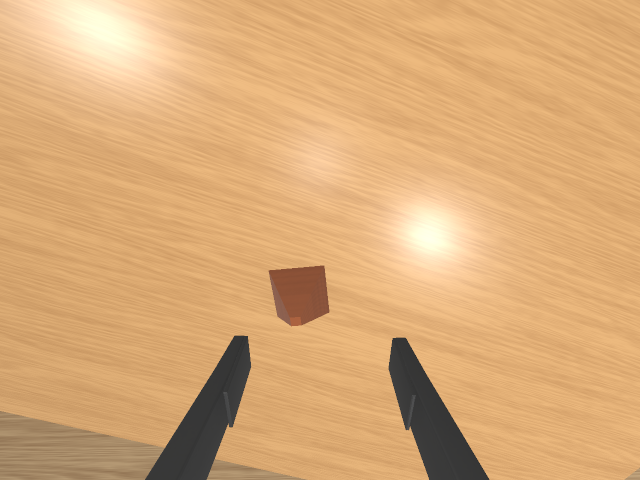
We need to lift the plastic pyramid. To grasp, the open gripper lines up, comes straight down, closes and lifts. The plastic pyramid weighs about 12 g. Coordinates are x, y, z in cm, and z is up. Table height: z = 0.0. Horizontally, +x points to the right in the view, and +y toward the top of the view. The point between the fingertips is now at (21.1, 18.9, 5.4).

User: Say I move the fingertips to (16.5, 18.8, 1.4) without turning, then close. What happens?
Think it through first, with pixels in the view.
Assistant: Open fingertips: (189, 300) and (295, 301)
Their height above the table: 1.4 cm
Way in: a finger hits the plastic pyramid at (293, 317).
Answer: A finger hits the plastic pyramid on the way in.

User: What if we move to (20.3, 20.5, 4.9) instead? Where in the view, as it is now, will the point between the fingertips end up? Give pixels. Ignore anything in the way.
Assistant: (302, 314)

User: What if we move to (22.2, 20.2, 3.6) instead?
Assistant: (342, 304)
